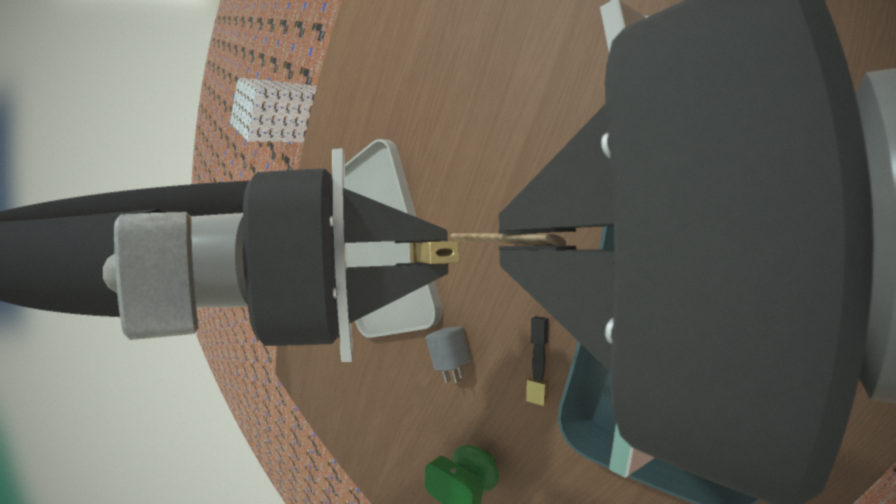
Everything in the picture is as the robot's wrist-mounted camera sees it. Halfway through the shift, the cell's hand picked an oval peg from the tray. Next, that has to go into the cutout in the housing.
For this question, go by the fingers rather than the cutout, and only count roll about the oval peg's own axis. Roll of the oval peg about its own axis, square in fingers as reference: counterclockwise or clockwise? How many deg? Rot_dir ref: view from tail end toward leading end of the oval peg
14 degrees clockwise
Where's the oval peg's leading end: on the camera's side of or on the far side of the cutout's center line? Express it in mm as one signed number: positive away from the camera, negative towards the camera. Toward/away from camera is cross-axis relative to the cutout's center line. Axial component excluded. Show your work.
Leading end at x=458, y=237, cutout at x=444, y=252
Gap along the axis ≈ 17.3 mm
Pushed straight in, it lands at x=444, y=238
Its miss has a component of 0.5 px towards the camera
Scale that way ≈ 1.89 px/mm
Offset = 0.5 / 1.89 = 0.3 mm
Answer: -0.3
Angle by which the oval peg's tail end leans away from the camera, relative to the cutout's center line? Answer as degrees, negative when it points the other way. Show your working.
Leading end at x=458, y=237
50 mm back along its center line: x=514, y=239
If it were straight, that would be at x=517, y=235
The difference has a component of 3.0 px towards the camera
At about 2.56 px/mm, that's 3.0 / 2.56 = 1.2 mm
Its tail end leans asin(1.2 / 50) = 1° that way, so its leading end points away from the camera
Answer: -1
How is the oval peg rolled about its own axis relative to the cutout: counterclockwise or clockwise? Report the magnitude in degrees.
15 degrees clockwise
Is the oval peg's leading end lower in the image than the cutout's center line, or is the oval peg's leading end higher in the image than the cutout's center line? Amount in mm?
7.1 mm higher
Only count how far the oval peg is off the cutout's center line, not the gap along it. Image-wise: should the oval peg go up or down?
Down
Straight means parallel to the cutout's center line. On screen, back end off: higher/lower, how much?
Lower, 2°
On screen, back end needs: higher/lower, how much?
Higher, 2°
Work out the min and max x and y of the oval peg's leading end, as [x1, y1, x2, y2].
[450, 233, 466, 241]
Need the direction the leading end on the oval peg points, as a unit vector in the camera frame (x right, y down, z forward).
[-0.35, -0.05, 0.94]
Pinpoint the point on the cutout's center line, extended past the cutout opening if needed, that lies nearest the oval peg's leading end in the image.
x=458, y=253
